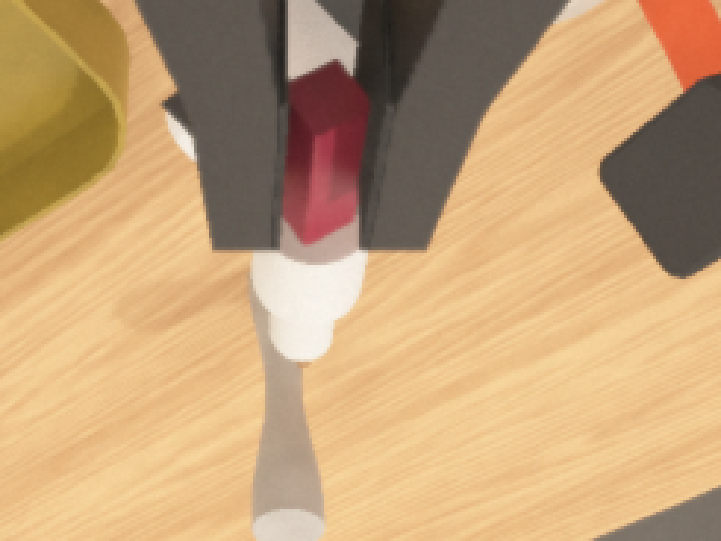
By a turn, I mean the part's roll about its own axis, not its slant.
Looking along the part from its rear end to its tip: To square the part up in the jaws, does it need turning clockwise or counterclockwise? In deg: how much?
31° clockwise
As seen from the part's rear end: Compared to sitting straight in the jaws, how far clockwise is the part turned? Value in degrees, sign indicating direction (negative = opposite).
-31
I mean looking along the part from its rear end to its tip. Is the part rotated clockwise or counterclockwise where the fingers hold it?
counterclockwise
